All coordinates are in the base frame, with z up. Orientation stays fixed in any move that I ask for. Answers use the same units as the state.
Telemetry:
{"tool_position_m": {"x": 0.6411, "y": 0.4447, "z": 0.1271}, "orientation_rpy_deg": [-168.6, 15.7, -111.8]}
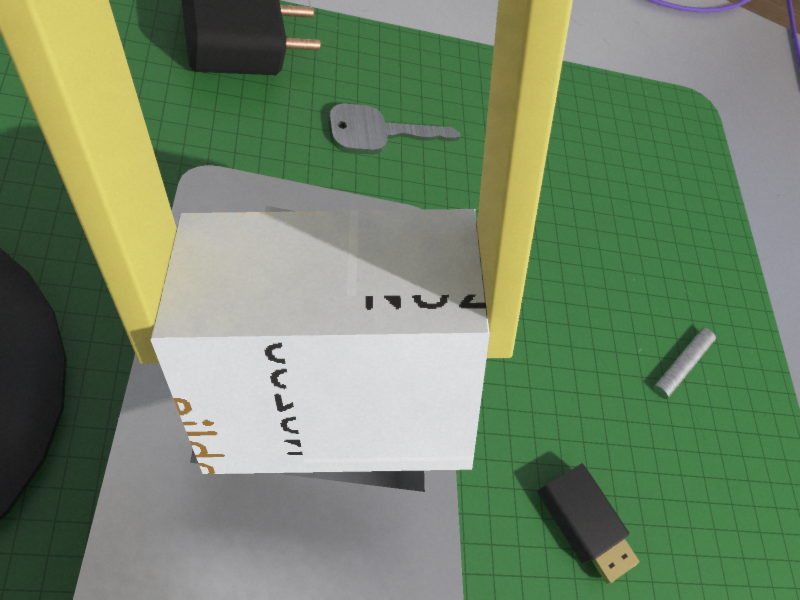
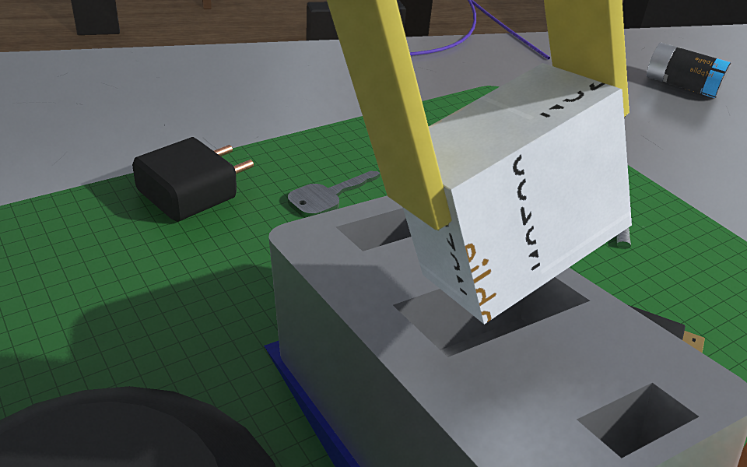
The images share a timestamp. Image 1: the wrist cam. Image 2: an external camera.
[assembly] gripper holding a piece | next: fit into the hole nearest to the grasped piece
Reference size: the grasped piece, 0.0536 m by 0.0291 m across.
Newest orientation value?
[-168.6, 15.7, -111.8]
